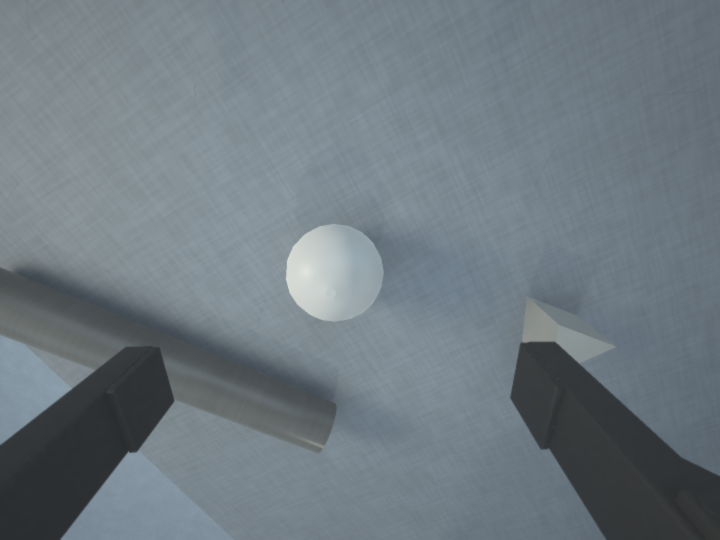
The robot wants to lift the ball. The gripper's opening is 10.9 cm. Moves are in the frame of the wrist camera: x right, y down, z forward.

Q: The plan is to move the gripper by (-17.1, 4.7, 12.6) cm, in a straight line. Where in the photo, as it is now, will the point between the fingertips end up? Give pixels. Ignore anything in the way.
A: (109, 382)

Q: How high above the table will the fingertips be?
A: -0.4 cm

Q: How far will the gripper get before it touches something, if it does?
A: About 15.2 cm

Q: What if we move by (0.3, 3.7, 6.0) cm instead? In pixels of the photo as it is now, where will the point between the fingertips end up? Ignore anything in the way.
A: (354, 407)

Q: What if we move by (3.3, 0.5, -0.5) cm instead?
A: (447, 396)
